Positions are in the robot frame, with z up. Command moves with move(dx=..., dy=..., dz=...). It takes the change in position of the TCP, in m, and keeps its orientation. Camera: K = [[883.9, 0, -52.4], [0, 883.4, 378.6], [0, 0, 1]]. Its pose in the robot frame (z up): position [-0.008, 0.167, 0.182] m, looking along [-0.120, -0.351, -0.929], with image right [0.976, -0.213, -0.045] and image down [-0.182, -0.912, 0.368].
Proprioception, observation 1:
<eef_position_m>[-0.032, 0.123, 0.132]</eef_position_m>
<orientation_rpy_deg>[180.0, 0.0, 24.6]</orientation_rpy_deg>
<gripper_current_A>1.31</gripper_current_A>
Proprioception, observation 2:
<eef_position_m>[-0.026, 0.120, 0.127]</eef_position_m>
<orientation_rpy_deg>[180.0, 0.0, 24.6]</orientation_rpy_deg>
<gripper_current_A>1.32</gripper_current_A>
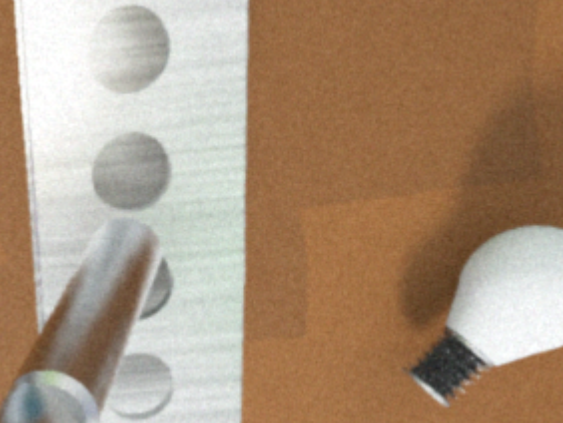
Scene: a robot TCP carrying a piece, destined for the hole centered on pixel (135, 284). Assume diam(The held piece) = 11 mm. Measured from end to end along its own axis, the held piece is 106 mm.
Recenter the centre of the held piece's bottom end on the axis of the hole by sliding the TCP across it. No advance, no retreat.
move(dx=0.002, dy=-0.011, dz=0.000)

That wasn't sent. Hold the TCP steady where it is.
move(dx=0.000, dy=0.000, dz=0.000)
